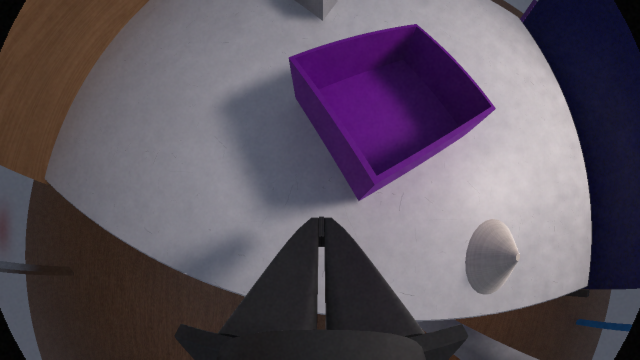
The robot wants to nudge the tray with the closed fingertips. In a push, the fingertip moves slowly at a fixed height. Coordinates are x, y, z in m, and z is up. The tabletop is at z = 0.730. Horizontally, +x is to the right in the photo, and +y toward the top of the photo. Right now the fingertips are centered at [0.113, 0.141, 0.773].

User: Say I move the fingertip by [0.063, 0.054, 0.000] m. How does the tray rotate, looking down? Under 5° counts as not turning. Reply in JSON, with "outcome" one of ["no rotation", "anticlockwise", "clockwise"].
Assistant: {"outcome": "anticlockwise"}

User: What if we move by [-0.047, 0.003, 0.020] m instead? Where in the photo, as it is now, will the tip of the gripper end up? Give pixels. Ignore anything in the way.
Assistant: [238, 211]

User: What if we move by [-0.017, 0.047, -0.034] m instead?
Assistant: [300, 167]

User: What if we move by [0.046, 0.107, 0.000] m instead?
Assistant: [376, 85]

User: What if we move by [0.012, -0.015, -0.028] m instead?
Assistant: [336, 244]
